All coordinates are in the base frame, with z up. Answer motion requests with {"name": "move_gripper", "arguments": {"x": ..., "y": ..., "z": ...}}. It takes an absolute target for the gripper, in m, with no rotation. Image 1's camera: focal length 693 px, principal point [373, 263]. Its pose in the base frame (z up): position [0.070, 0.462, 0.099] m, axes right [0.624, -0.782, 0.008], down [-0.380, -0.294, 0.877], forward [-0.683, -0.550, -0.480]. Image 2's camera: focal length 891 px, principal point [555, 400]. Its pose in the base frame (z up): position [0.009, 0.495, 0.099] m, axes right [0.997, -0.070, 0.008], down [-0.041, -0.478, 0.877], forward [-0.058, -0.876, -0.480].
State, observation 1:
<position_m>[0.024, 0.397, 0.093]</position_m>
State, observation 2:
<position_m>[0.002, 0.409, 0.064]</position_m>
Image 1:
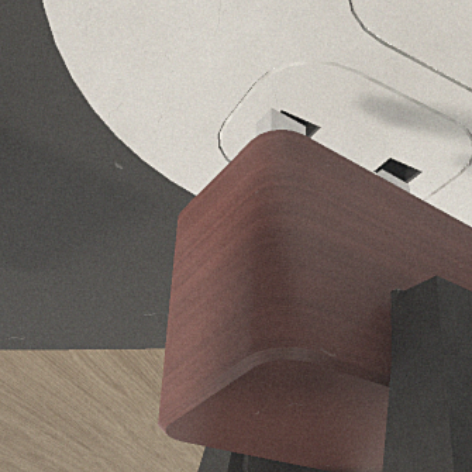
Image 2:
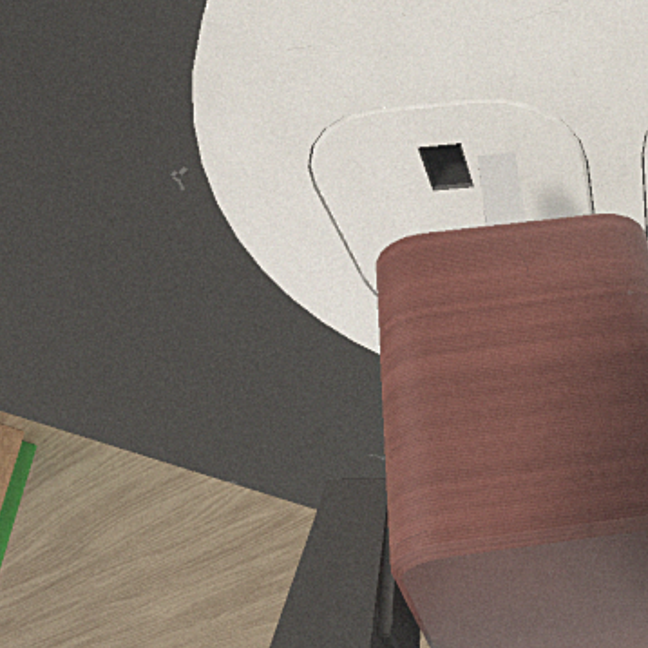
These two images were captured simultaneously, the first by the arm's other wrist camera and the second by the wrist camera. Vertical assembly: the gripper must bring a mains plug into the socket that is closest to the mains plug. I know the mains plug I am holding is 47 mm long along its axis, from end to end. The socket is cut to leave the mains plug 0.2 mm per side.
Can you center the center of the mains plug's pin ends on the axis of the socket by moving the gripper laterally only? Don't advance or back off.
{"name": "move_gripper", "arguments": {"x": -0.004, "y": 0.402, "z": 0.064}}
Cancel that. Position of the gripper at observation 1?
[0.024, 0.397, 0.093]
